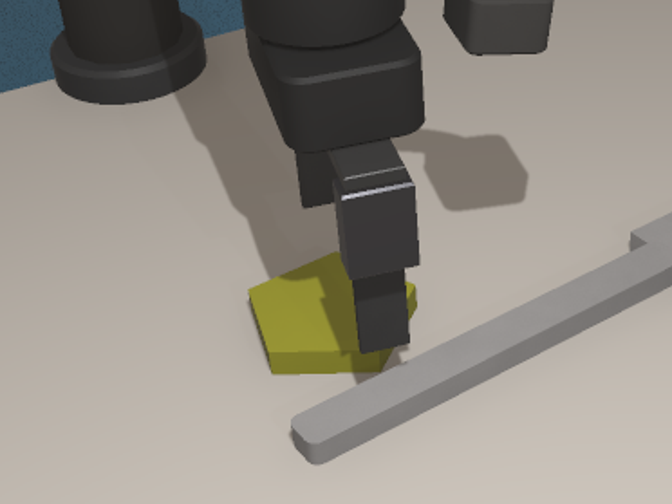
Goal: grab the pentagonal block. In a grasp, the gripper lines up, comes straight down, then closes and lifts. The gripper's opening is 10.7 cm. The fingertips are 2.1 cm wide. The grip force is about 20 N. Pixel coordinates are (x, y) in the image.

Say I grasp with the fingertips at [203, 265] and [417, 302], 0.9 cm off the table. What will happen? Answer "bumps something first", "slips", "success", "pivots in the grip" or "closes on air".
success
